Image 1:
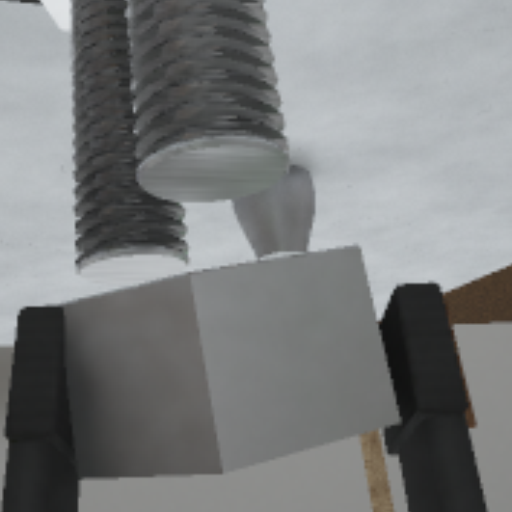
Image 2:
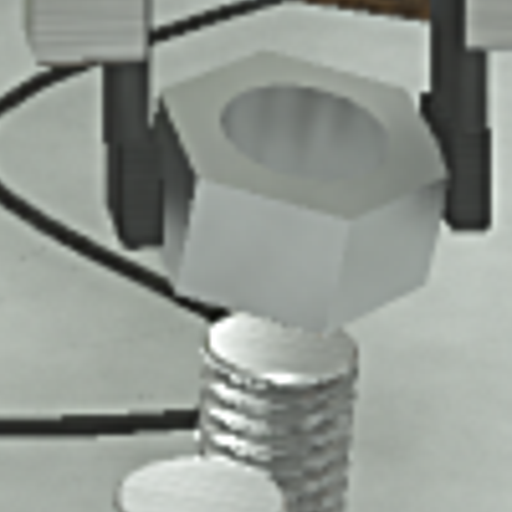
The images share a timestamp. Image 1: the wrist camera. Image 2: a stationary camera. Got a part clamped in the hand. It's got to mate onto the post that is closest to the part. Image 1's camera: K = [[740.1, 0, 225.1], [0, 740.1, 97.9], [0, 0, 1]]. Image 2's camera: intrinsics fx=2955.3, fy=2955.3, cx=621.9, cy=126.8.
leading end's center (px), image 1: x=219, y=276
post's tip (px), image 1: x=214, y=176
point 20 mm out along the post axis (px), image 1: x=229, y=312
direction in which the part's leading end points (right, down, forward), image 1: [-0.18, -0.94, 0.28]
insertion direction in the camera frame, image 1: [-0.11, -0.88, 0.46]
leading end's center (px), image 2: x=282, y=245
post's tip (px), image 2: x=282, y=342
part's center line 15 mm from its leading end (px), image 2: x=299, y=162
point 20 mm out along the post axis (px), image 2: x=291, y=220
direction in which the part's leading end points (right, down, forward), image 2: [-0.23, 0.83, 0.51]
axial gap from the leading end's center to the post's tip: 15.2 mm
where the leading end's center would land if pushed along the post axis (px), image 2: x=274, y=337
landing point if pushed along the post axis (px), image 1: x=208, y=173

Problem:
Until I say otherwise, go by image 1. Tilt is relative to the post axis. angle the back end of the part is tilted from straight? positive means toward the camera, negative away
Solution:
-11°

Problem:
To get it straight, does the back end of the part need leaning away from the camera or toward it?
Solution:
Toward the camera

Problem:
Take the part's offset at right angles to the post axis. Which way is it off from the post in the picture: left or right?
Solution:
Left

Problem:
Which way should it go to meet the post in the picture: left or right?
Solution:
Right

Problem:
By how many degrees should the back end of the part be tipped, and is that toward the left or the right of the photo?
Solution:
4°, toward the left.

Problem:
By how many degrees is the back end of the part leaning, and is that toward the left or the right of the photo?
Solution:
4°, toward the right.

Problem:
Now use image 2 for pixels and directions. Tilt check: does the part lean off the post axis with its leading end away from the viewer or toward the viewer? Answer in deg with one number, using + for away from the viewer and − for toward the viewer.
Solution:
10

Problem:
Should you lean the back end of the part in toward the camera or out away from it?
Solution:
away

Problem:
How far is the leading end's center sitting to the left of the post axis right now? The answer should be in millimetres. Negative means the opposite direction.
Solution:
1.2

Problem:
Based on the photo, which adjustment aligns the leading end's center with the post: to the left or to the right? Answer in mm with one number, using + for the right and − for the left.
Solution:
1.2
